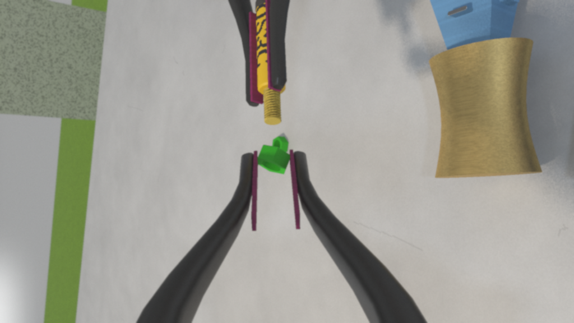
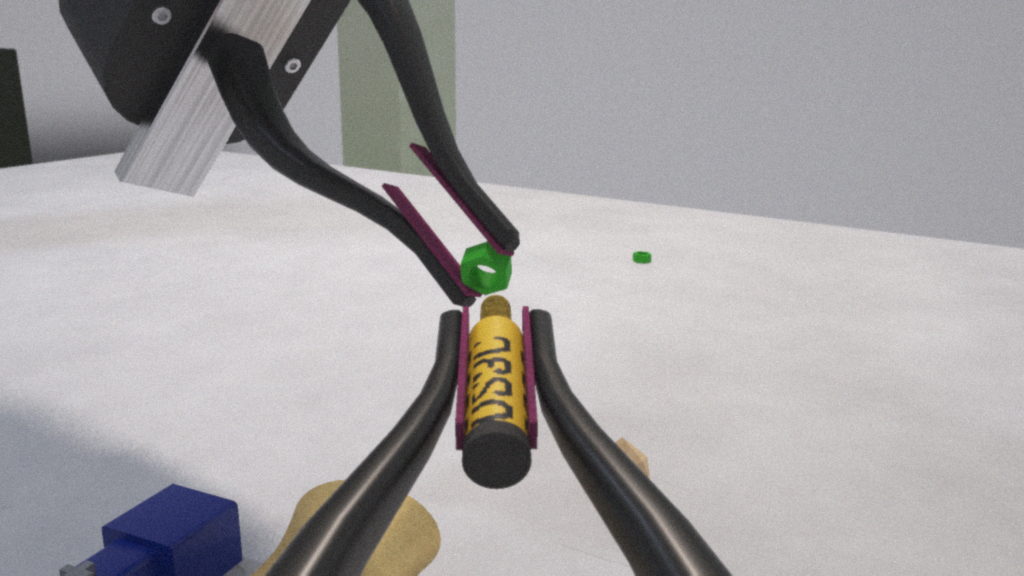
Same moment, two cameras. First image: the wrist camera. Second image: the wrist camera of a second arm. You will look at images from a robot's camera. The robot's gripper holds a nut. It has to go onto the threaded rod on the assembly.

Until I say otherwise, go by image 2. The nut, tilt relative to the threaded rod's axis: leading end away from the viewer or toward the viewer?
Away
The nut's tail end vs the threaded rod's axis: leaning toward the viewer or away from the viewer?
Toward
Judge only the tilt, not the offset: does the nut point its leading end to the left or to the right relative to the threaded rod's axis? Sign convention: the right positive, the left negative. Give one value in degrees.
-12.7
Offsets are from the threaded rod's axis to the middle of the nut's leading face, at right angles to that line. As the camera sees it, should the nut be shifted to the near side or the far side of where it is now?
the far side
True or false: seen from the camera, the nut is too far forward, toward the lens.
True
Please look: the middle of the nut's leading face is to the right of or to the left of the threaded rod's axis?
Left
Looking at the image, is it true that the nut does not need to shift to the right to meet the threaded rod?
No
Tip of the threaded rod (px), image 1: (272, 121)
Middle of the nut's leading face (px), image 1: (276, 152)
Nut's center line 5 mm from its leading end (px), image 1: (271, 166)
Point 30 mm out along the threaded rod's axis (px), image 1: (275, 207)
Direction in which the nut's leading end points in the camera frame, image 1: [0.35, -0.87, 0.34]
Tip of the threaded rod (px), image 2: (495, 307)
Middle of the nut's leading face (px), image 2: (483, 277)
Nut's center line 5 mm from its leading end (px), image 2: (489, 261)
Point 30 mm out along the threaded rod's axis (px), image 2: (495, 245)
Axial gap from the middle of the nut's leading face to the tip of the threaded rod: 12.2 mm
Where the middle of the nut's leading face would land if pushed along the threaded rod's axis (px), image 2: (483, 304)
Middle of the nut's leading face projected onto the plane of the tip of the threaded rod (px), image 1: (275, 118)
